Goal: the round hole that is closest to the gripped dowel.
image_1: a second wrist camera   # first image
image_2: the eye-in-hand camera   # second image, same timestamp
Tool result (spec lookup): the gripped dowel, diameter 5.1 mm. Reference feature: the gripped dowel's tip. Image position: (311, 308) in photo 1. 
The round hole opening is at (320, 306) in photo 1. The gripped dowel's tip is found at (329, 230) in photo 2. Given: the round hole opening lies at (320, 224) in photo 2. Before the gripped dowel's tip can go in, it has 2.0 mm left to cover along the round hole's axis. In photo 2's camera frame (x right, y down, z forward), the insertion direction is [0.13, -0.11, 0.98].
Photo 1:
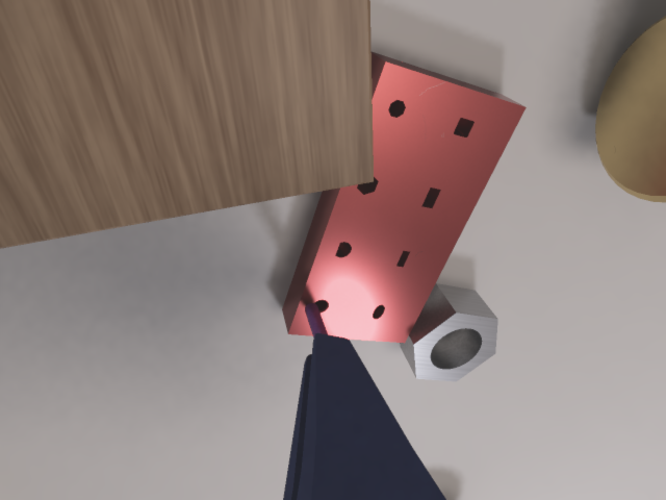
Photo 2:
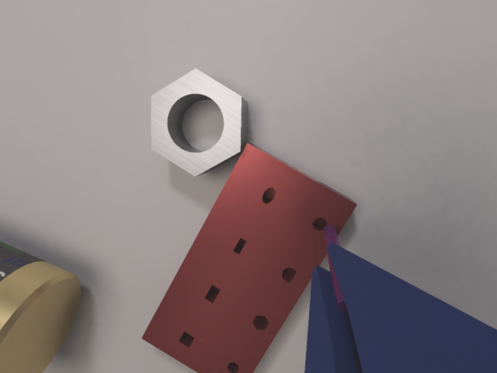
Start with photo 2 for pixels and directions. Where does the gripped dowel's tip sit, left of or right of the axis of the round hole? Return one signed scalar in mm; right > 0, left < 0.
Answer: 4
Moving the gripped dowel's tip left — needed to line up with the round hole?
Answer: yes
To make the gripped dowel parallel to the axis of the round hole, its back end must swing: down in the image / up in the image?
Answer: up
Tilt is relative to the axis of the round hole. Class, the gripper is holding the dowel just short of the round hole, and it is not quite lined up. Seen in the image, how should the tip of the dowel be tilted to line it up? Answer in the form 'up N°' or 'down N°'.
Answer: down 8°
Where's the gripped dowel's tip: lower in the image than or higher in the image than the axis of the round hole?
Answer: lower
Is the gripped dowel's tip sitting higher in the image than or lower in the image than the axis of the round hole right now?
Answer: lower
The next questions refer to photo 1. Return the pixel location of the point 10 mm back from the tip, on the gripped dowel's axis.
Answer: (316, 323)
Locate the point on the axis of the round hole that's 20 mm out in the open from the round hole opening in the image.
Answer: (333, 342)
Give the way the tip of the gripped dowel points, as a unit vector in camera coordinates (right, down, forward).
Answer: [-0.22, -0.42, 0.88]
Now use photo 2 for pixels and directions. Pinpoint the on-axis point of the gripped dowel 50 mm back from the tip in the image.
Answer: (343, 296)
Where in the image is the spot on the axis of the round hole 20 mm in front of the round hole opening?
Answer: (323, 236)
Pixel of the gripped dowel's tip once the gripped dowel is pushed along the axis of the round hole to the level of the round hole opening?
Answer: (328, 229)
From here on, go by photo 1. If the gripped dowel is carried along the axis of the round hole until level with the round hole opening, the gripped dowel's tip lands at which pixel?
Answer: (310, 305)
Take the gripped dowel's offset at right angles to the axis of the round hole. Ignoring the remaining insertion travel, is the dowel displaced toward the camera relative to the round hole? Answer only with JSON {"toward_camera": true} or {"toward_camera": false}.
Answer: {"toward_camera": true}
